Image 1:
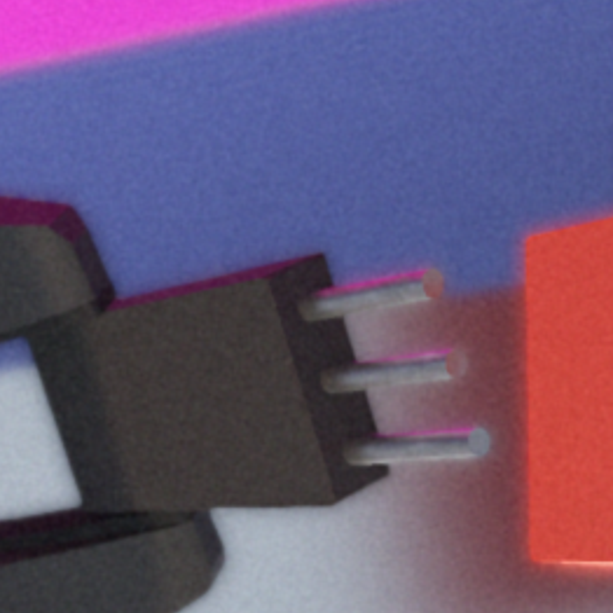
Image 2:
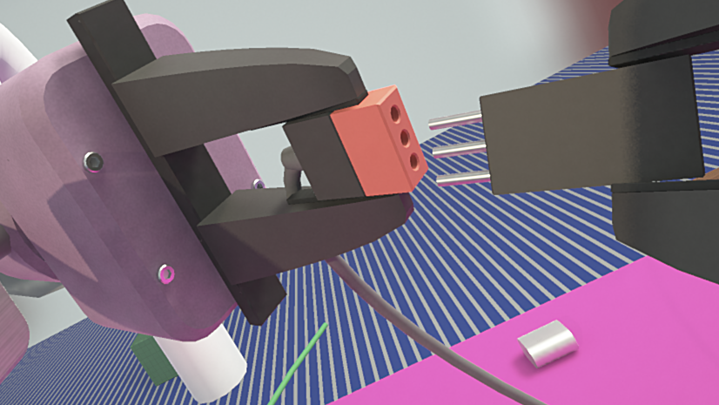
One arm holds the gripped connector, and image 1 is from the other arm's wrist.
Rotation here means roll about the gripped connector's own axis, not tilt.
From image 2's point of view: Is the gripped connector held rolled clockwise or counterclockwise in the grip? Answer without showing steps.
Counterclockwise
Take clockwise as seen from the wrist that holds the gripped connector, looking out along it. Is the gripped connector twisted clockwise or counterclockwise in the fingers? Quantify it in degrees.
Counterclockwise, 9.6 deg
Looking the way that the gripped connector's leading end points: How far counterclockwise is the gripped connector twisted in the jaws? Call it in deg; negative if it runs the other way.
9.6
